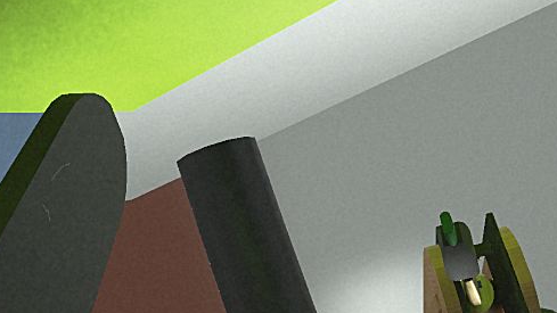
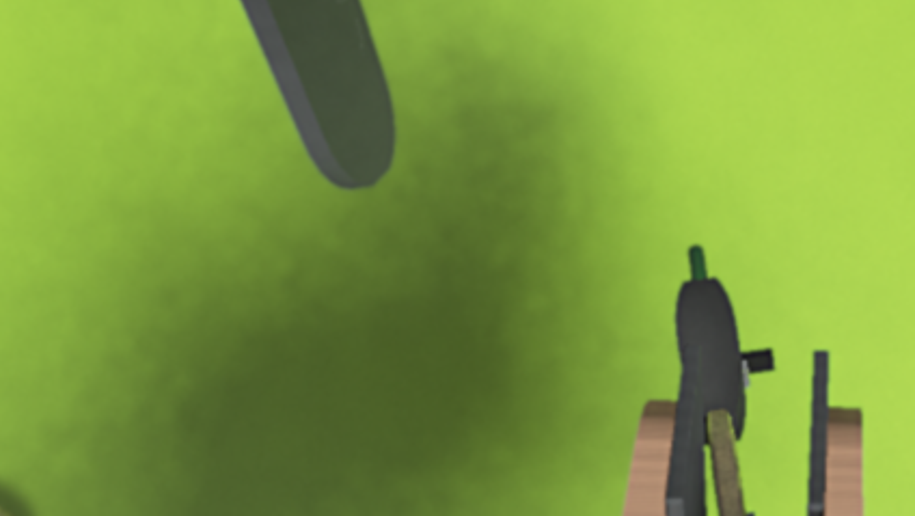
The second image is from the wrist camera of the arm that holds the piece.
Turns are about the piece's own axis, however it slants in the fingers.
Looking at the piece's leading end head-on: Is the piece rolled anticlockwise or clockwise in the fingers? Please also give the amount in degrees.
Clockwise, 5 deg
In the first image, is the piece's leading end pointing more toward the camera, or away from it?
Toward
